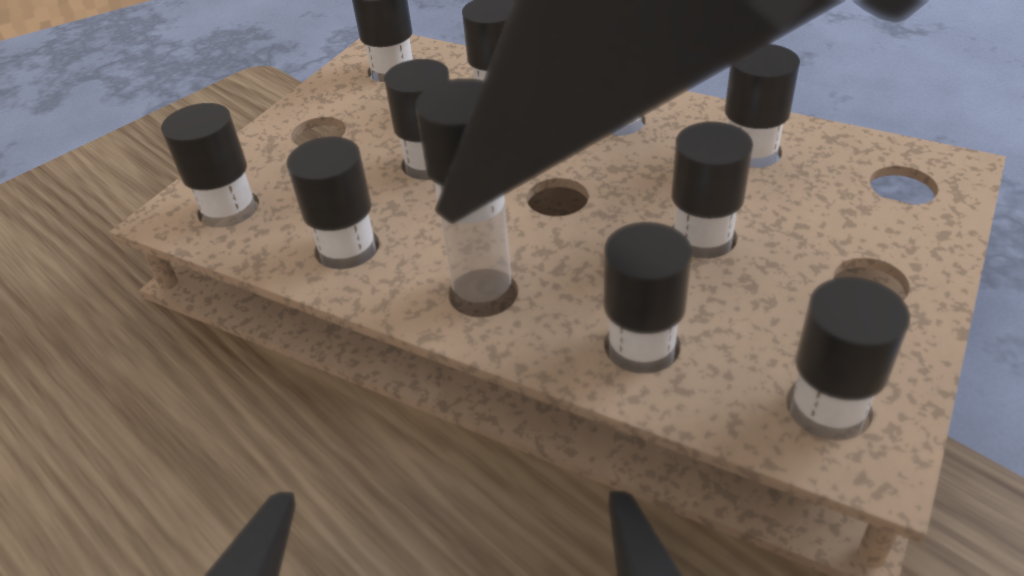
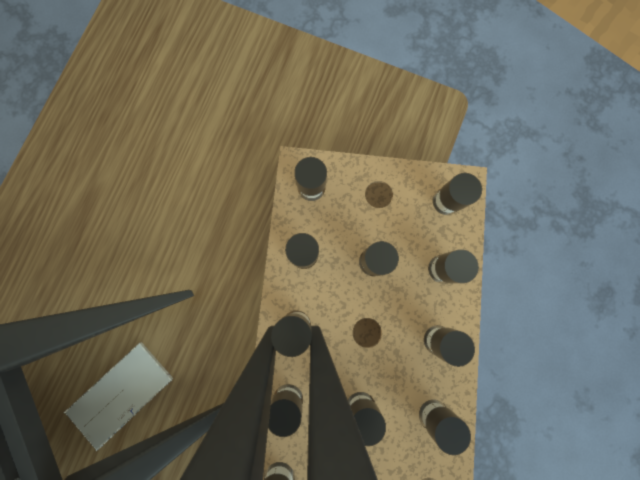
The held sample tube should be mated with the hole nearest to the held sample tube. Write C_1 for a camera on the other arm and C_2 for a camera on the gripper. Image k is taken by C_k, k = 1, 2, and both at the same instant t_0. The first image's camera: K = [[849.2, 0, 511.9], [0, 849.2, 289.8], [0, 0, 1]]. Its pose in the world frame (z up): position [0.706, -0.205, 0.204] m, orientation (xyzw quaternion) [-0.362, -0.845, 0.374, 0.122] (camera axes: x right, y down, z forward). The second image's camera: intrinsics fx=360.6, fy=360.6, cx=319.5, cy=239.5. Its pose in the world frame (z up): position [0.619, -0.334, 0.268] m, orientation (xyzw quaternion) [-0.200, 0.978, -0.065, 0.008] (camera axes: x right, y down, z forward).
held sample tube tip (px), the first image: [481, 283]
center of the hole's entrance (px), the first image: [483, 292]
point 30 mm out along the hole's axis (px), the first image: [470, 183]
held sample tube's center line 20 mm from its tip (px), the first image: [472, 212]
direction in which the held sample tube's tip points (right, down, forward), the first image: [0.07, 0.72, 0.69]
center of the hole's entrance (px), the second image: [296, 325]
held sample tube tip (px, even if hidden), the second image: [297, 324]
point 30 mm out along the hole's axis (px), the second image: [292, 332]
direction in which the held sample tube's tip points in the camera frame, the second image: [-0.01, 0.13, 0.99]
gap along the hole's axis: 1.8 mm
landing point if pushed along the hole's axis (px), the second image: [297, 324]
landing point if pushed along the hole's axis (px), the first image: [482, 289]
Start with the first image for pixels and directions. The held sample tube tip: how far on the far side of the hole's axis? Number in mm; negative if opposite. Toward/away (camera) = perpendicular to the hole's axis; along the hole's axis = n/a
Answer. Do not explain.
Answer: 0.9
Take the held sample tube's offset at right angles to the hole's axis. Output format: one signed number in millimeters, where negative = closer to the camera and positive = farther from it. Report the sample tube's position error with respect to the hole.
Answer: 0.9
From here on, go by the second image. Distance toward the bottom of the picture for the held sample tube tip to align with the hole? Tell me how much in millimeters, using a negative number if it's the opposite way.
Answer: 0.6
